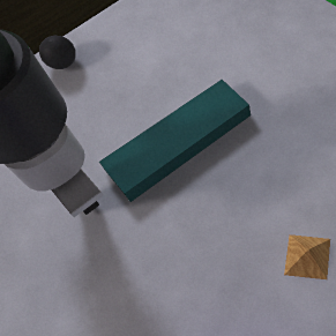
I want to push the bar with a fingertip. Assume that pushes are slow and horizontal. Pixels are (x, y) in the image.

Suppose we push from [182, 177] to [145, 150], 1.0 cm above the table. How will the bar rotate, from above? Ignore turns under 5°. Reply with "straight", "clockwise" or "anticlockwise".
clockwise
